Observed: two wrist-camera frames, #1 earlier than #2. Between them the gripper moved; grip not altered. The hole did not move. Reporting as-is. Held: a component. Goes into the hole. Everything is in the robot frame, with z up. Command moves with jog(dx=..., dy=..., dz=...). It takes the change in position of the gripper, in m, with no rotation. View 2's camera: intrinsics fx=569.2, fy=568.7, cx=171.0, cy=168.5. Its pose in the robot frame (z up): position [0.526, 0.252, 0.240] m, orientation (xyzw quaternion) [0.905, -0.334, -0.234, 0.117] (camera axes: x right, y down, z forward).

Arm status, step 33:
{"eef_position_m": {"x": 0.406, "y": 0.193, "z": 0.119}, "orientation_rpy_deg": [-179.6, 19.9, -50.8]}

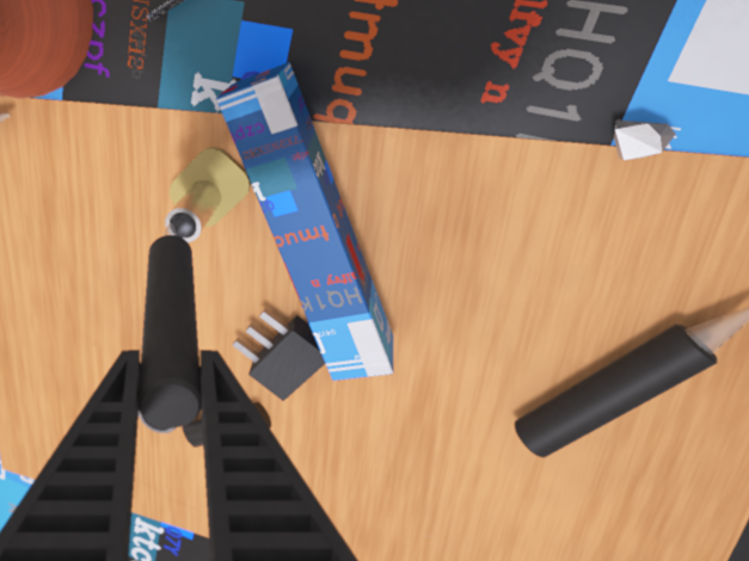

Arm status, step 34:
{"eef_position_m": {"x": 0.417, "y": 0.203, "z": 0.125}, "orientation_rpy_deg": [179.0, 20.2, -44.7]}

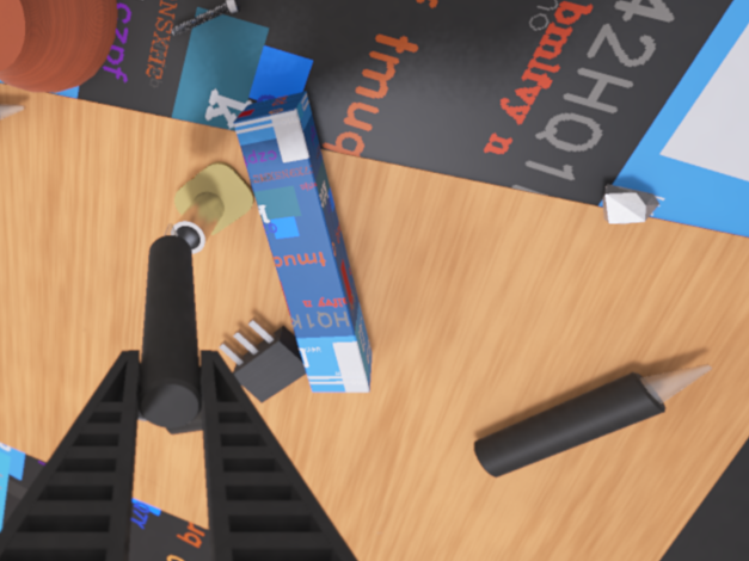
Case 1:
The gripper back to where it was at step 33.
jog(dx=-0.011, dy=-0.010, dz=-0.006)
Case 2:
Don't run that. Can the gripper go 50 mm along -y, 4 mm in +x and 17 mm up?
jog(dx=0.004, dy=-0.050, dz=0.017)
